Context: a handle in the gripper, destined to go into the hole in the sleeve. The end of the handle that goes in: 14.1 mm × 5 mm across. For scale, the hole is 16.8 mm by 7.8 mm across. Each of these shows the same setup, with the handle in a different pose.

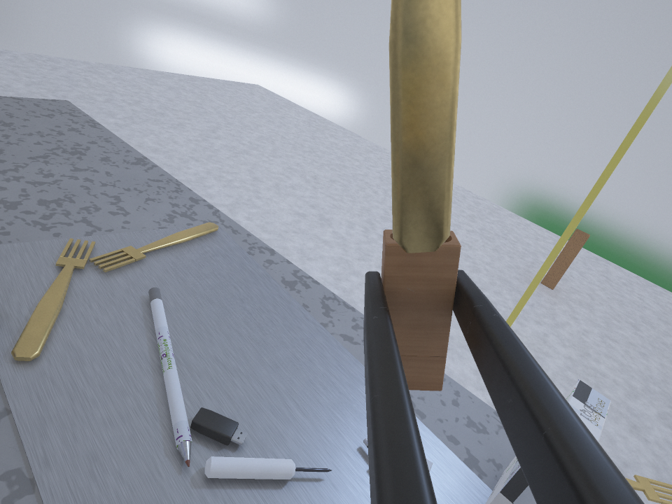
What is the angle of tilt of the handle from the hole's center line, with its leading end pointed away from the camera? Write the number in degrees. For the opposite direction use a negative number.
7
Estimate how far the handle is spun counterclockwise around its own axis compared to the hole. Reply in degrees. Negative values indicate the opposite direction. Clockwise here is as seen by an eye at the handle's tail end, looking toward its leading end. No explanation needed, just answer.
2

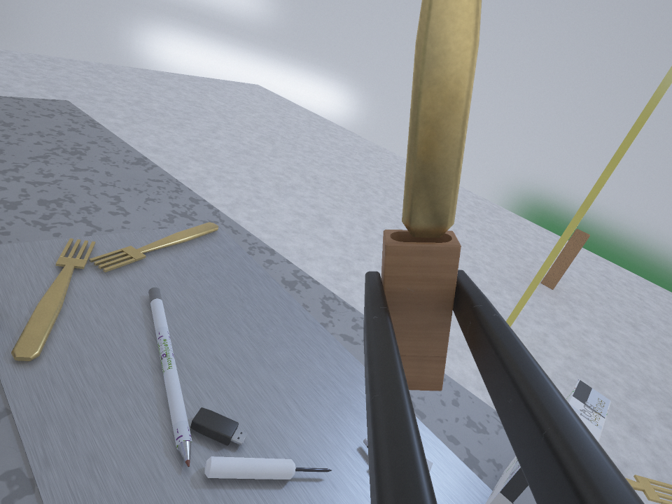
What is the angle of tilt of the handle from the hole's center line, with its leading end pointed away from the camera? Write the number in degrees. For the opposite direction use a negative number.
2
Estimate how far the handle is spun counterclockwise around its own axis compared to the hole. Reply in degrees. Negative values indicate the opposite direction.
0

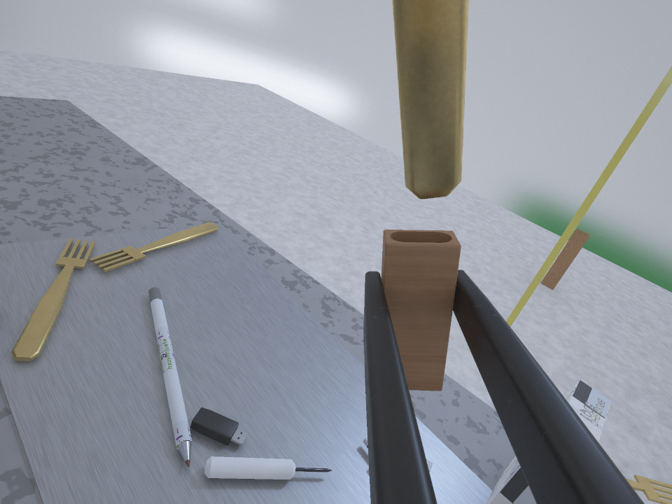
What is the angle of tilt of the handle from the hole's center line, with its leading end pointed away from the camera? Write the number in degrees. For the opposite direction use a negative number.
21
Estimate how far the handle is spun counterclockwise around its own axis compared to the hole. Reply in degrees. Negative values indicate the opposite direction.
-1

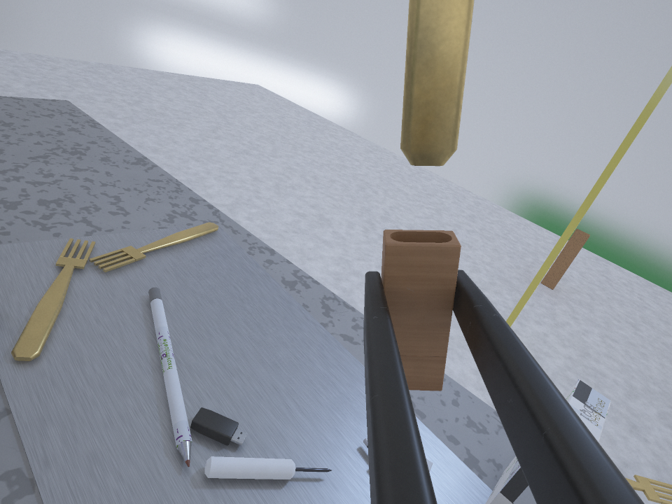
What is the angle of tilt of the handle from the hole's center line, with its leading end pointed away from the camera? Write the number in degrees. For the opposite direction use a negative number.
0
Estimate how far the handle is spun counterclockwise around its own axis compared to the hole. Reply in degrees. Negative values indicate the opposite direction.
0
